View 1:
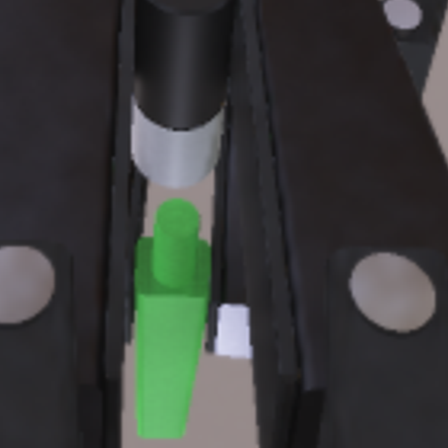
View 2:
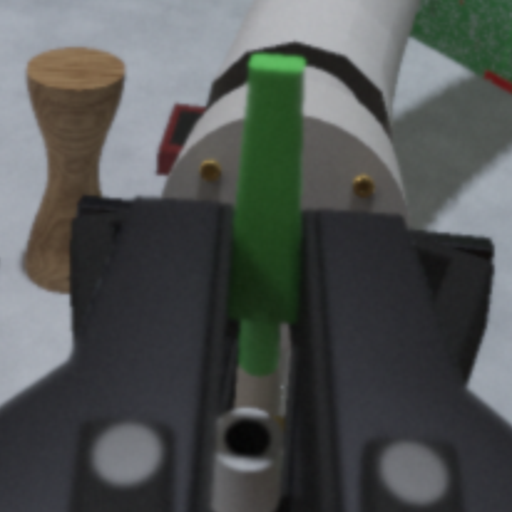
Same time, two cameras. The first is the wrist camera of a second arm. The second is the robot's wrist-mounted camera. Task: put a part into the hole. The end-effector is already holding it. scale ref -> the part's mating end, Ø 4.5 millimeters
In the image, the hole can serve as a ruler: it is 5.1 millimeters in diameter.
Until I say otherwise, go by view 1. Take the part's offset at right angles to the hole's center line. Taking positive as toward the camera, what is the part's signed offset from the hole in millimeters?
+1.6 mm
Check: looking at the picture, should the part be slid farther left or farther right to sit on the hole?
Farther left
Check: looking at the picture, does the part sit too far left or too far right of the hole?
Too far right
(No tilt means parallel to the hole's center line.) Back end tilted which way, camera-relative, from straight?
Toward the camera.
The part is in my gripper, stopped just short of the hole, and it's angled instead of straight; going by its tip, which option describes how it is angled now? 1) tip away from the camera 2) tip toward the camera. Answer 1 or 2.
1
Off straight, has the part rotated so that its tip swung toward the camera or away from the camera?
Away from the camera
